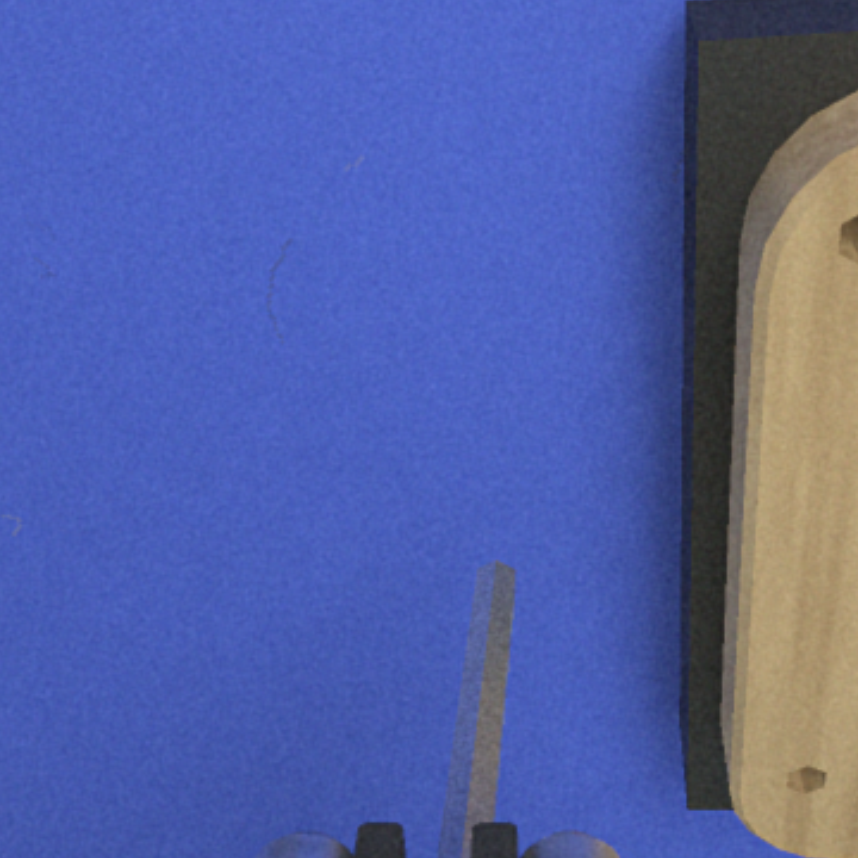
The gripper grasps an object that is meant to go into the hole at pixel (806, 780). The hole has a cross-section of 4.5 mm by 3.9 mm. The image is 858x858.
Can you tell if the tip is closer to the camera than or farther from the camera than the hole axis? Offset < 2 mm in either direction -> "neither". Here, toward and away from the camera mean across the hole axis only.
Closer
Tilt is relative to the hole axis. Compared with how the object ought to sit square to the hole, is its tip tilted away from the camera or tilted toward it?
Away from the camera
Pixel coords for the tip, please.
[497, 575]
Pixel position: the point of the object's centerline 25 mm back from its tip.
[469, 814]
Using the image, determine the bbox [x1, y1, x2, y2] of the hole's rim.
[786, 766, 826, 793]
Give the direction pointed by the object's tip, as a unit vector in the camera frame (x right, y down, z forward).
[0.04, -0.55, 0.83]
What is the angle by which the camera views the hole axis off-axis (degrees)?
52°
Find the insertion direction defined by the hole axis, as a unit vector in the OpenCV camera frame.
[0.04, -0.58, 0.81]
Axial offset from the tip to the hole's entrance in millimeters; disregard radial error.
3 mm
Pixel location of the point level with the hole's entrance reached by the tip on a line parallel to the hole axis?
[499, 551]
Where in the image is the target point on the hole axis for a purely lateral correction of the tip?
[811, 805]
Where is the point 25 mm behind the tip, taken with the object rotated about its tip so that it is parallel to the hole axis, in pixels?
[471, 822]
